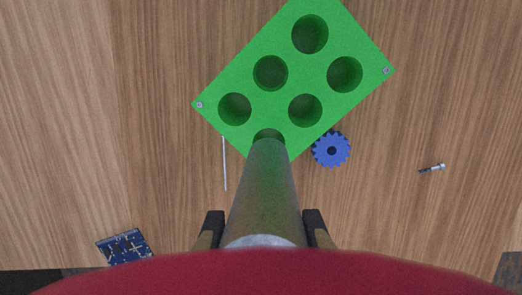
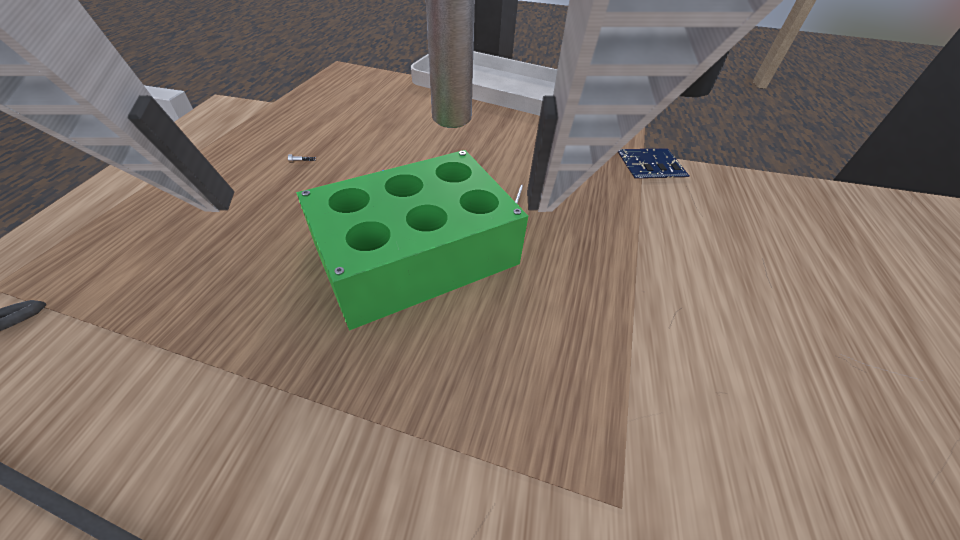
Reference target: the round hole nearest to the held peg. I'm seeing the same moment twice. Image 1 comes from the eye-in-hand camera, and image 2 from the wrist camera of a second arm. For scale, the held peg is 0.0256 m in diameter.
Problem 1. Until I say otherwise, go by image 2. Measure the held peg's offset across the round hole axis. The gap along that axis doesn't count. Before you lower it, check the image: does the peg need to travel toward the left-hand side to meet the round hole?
No
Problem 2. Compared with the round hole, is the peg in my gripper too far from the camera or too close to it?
It's too close to the camera.
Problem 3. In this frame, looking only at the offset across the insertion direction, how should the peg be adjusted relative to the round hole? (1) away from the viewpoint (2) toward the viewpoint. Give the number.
1
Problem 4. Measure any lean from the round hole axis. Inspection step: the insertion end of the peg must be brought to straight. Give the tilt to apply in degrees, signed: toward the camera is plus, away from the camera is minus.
2°
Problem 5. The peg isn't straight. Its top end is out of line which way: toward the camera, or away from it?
toward
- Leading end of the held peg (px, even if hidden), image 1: [268, 156]
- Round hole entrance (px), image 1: [268, 144]
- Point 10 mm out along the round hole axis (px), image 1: [268, 147]
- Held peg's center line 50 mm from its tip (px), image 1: [266, 186]
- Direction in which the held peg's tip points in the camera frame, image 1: [0.04, -0.25, 0.97]
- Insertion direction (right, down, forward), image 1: [0.04, -0.29, 0.96]
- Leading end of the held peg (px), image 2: [451, 119]
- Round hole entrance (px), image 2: [453, 171]
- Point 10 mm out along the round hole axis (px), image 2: [453, 159]
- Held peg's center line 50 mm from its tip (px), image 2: [450, 34]
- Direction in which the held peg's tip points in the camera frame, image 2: [-0.04, 0.65, 0.76]
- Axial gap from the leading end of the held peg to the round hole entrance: 0.0423 m
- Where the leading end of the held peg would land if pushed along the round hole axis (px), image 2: [452, 174]
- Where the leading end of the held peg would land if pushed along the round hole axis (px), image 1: [268, 139]
